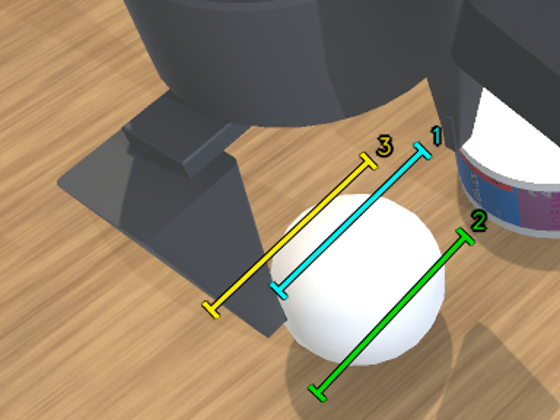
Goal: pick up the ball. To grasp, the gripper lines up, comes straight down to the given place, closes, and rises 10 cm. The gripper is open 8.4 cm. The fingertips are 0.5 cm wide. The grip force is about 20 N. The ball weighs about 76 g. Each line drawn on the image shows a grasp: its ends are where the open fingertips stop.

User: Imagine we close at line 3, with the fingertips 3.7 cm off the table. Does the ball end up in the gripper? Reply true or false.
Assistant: false
